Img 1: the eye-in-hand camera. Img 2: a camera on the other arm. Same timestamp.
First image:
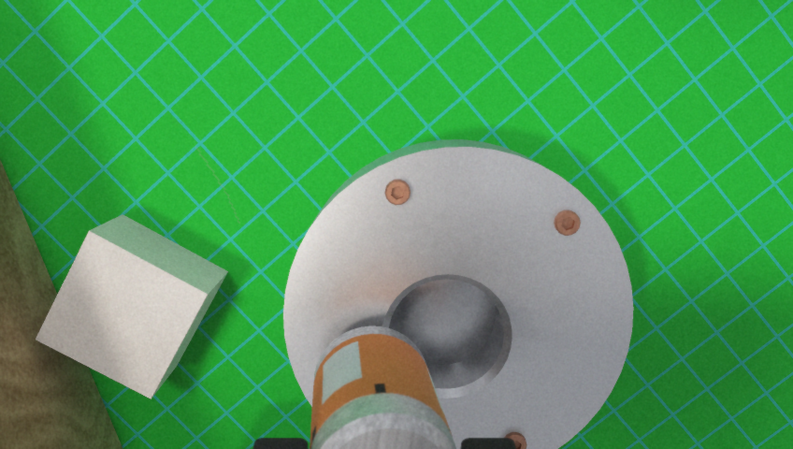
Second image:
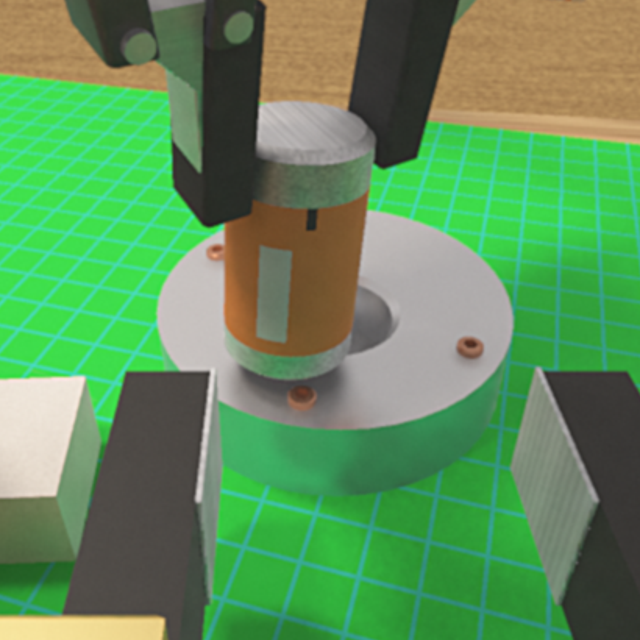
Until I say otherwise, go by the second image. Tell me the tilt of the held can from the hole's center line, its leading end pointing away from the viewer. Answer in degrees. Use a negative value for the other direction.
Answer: -4
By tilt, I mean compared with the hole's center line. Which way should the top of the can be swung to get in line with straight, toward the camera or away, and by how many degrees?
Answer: Toward the camera, 4°
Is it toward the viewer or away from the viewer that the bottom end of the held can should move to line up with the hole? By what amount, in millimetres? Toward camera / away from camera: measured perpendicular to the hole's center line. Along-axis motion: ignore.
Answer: 18.4 mm away
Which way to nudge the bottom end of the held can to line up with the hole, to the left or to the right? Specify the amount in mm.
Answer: 11.1 mm right
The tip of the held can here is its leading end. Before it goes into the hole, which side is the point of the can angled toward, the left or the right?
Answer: It's angled toward the left.
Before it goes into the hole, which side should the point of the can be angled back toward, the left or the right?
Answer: It should be angled back toward the right.
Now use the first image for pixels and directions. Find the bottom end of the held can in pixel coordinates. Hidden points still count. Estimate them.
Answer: [370, 377]
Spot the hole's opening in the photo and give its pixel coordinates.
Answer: [446, 337]
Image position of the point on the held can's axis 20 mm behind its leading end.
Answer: [375, 412]
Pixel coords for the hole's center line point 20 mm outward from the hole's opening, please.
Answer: [452, 368]
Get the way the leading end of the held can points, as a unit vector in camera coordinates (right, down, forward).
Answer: [-0.09, -0.18, 0.98]
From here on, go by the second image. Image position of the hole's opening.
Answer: [332, 310]
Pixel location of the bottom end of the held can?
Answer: [286, 344]
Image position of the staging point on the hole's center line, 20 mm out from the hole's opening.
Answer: [334, 244]
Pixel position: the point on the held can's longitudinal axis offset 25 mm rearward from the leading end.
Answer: [292, 250]
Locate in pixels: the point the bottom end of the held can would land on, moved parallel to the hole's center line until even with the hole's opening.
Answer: [286, 359]
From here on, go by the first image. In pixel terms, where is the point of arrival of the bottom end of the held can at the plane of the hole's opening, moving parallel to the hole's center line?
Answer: [371, 370]
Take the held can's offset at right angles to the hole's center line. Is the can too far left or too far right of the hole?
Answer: left
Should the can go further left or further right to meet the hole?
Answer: right
